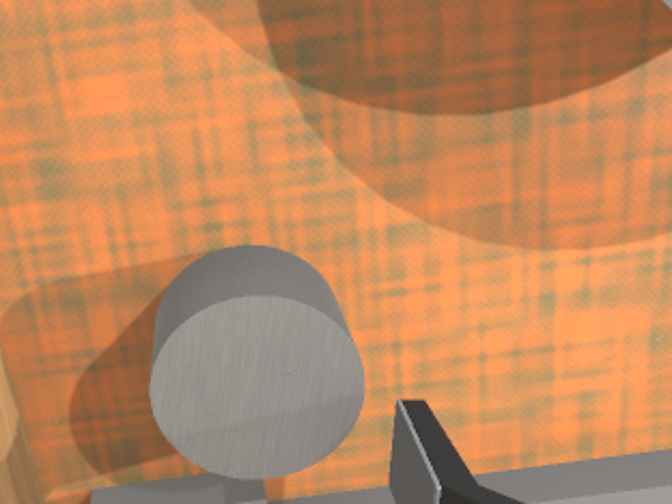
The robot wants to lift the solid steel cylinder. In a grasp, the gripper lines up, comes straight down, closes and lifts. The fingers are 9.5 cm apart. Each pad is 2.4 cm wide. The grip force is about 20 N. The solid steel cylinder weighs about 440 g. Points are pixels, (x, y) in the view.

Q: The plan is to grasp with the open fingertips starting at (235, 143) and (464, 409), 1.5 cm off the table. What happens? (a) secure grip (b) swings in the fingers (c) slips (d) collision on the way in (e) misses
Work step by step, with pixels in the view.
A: Way in: clear.
The fingers overlap it by 1.3 cm from their tips.
They meet a corner or a slope.
That's too steep for friction to hold.
Answer: c
